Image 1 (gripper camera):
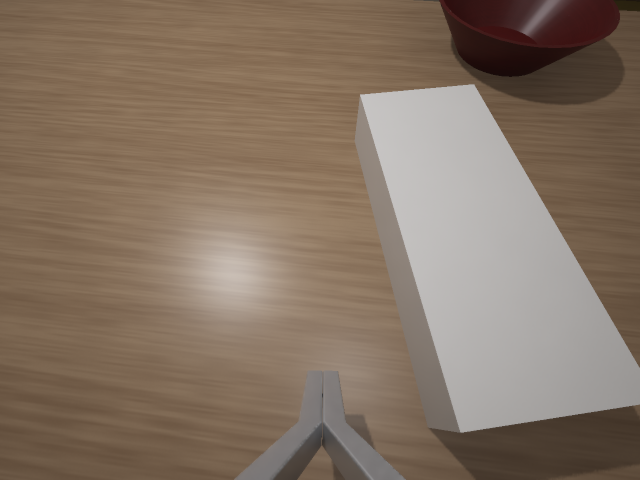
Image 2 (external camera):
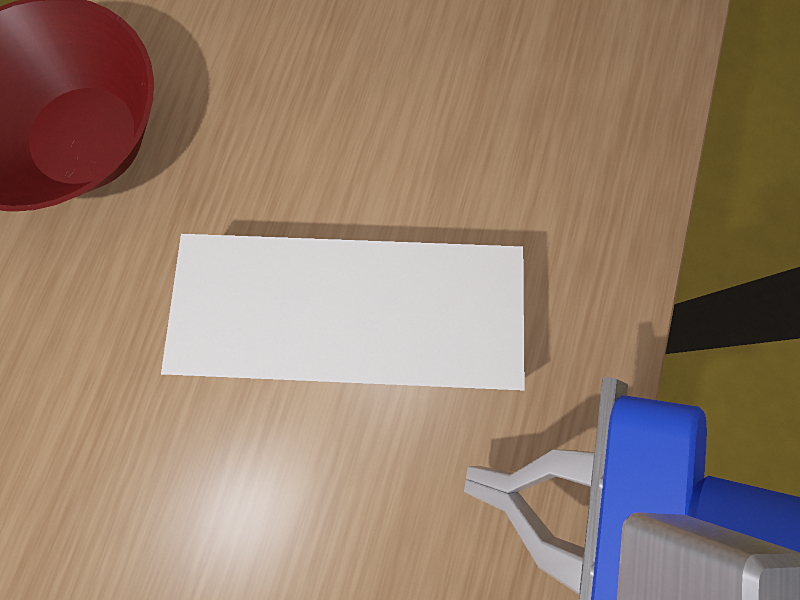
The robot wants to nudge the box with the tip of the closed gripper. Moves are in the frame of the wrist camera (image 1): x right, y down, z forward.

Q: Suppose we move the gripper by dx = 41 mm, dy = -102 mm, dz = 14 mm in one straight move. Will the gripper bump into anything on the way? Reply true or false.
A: false

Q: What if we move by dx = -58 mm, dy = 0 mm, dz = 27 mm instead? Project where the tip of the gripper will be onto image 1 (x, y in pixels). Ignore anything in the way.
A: [211, 359]
